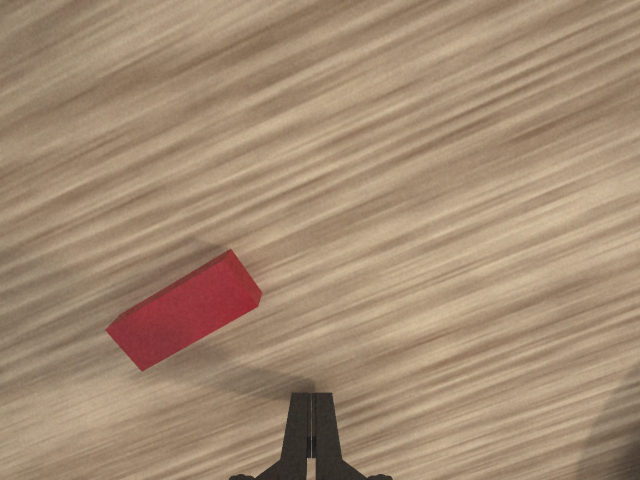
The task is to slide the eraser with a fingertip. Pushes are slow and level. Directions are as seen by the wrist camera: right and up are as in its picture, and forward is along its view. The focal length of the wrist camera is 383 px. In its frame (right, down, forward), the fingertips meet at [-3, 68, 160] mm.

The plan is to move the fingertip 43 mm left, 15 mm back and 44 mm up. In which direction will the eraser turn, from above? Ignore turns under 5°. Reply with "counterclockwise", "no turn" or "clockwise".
counterclockwise

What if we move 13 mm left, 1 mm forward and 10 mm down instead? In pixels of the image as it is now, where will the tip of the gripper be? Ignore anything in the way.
[280, 426]
